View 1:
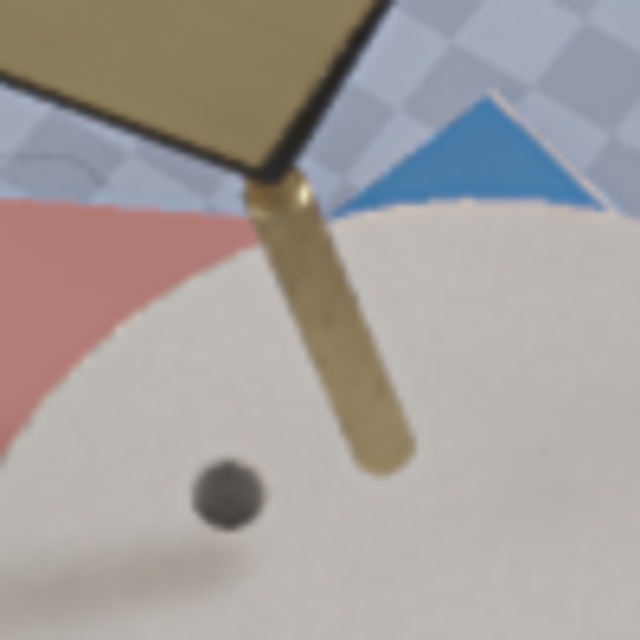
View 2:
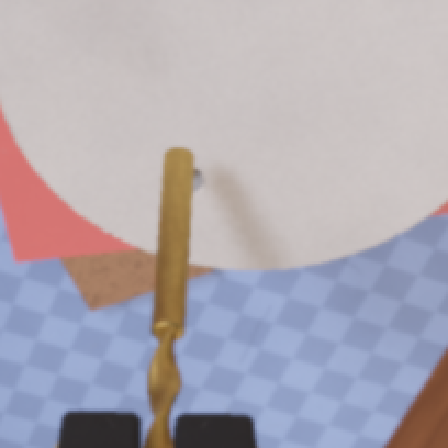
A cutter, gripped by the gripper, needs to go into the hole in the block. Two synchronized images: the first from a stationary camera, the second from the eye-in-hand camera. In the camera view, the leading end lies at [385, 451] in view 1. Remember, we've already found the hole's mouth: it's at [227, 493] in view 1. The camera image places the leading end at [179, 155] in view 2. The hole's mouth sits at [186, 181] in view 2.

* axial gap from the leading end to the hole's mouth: 0.7 cm
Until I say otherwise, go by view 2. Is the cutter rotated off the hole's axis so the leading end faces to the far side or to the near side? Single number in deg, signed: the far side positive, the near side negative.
-14
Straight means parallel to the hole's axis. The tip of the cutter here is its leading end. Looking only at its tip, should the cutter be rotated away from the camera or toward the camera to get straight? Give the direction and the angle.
Away from the camera, 14°
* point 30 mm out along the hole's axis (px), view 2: [187, 357]
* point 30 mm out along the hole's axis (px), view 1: [207, 208]
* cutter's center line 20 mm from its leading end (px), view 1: [291, 229]
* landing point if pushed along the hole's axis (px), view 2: [179, 119]
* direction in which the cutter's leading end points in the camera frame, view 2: [0.06, -0.74, 0.67]
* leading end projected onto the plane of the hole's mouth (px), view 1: [386, 513]
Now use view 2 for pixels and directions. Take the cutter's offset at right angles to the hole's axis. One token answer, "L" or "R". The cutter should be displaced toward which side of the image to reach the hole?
R
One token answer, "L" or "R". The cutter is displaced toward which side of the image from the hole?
L
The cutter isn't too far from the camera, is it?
No, it isn't.
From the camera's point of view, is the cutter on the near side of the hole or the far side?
The near side.
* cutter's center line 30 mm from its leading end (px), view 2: [164, 390]
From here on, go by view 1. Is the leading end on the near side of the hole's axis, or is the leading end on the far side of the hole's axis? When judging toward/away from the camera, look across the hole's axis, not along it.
near side
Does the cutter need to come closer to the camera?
No.
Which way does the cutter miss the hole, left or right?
right
